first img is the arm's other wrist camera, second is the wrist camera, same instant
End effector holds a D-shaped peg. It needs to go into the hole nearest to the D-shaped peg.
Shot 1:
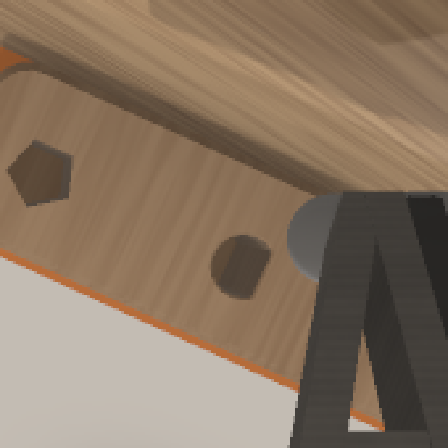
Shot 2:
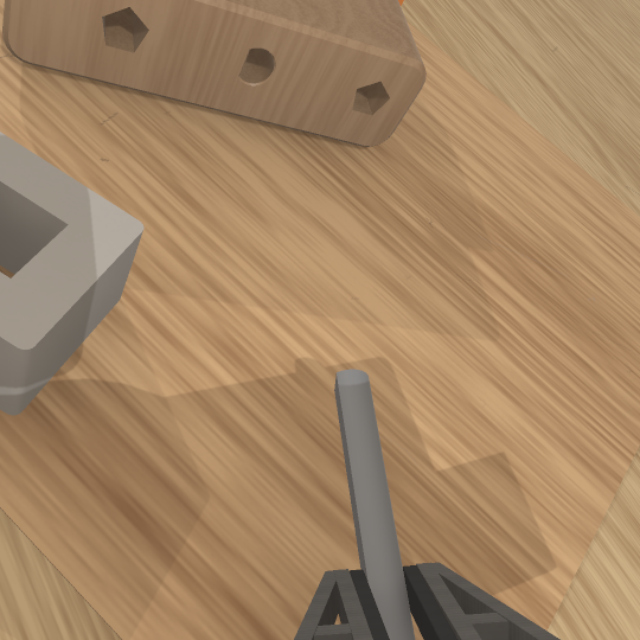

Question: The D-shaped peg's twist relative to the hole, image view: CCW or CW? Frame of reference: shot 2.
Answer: CCW

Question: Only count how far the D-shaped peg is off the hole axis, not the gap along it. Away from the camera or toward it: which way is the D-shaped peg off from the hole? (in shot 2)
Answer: away

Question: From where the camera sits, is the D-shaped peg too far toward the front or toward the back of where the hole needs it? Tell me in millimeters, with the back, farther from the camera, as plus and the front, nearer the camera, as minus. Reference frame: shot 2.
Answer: +7.0 mm

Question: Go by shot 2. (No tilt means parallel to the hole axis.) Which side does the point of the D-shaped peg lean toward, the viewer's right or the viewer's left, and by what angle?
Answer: The viewer's right, 3°

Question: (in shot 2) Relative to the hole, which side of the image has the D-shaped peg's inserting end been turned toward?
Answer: Right

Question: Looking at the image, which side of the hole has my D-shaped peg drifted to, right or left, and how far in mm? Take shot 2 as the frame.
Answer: Right, 4.3 mm

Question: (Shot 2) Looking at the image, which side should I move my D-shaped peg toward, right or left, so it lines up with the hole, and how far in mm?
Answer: Left, 4.3 mm

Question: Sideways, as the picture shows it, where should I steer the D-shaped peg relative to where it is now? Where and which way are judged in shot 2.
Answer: Further left
